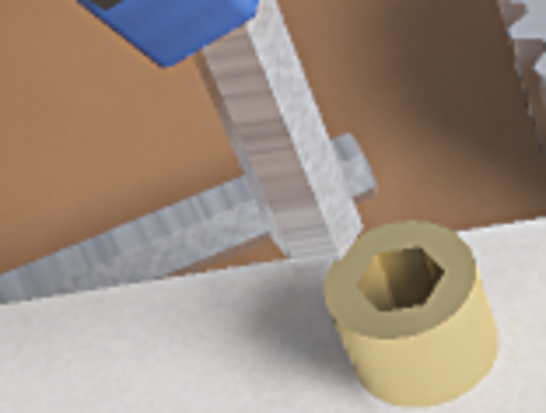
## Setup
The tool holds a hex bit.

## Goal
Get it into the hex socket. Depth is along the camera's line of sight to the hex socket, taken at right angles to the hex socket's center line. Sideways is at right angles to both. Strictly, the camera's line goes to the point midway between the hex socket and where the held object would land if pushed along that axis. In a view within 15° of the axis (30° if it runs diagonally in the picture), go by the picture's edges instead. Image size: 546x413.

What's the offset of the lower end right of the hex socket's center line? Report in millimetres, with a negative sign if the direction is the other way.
-4.9
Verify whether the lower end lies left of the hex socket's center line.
Yes
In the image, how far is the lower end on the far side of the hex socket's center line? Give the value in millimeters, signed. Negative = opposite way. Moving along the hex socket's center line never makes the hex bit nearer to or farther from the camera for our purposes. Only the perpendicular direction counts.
-0.4
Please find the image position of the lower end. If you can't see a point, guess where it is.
(319, 237)
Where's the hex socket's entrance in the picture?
(400, 279)
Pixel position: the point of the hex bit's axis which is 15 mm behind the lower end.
(265, 107)
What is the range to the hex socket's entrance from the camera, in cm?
19.4 cm
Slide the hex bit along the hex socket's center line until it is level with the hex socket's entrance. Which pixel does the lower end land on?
(346, 302)
